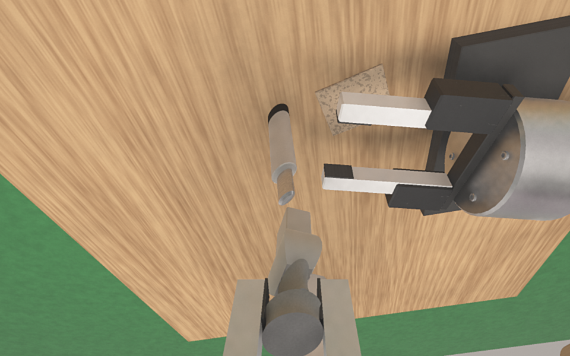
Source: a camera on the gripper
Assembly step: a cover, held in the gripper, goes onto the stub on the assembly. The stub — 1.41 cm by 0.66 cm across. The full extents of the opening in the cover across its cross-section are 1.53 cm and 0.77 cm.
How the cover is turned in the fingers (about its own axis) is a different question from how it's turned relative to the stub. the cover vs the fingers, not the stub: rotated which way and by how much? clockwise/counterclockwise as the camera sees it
clockwise, 18°
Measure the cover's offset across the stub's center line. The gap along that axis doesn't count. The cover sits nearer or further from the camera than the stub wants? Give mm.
Nearer, 3.3 mm.
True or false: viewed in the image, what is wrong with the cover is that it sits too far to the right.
True
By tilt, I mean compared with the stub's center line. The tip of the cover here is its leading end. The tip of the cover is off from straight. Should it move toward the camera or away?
toward
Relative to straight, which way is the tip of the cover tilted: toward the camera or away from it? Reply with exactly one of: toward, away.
away
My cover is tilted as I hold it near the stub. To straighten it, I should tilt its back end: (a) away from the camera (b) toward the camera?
a
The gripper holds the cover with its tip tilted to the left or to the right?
The tip is tilted to the right.
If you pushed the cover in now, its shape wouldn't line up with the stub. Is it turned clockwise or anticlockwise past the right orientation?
It's turned anticlockwise past it.
